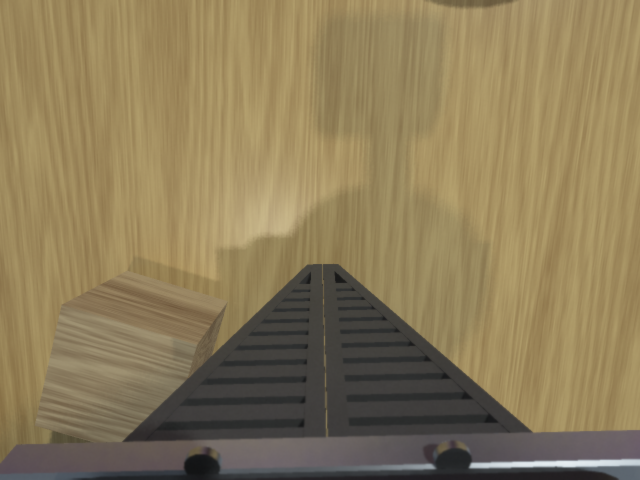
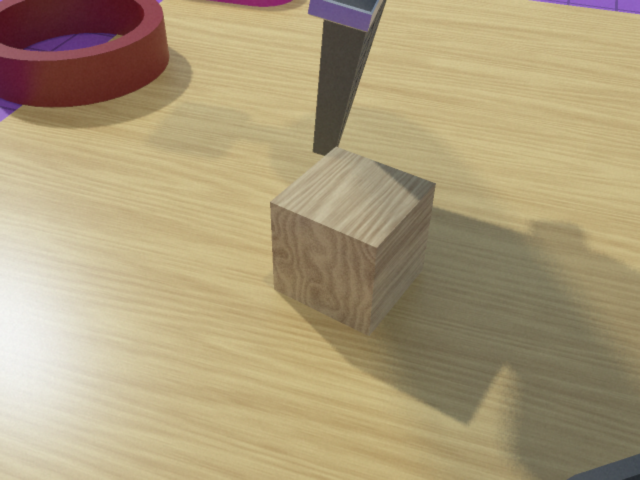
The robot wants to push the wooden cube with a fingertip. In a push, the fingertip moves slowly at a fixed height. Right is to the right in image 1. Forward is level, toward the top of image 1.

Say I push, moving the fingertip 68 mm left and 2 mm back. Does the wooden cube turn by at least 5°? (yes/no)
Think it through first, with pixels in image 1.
The push goes from (322, 276) to (116, 282).
In image 1, it goes mostly left.
The center of mass is at (143, 355). Projected to the push's height, it's at (150, 347).
The push's line passes above the center of mass.
Pushing left, above the center of mass, turns it counterclockwise.
Answer: yes

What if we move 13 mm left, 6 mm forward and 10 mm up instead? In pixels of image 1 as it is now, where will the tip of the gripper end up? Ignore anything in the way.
(279, 267)
